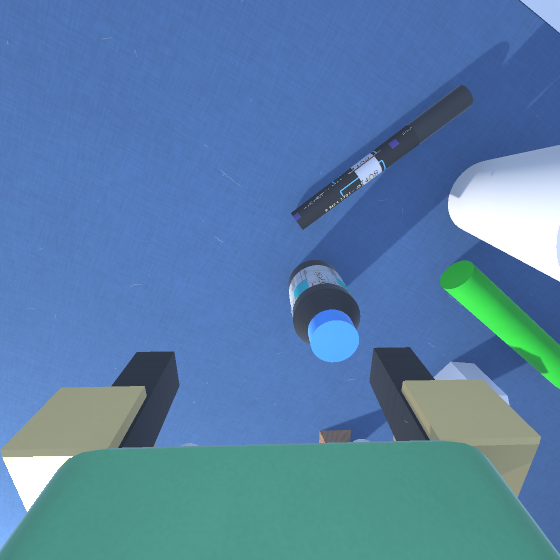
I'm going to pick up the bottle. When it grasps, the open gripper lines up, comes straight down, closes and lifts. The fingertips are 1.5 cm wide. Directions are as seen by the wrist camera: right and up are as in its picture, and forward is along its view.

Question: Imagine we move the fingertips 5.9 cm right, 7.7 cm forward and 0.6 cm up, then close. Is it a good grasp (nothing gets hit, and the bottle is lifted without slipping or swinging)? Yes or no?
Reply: No
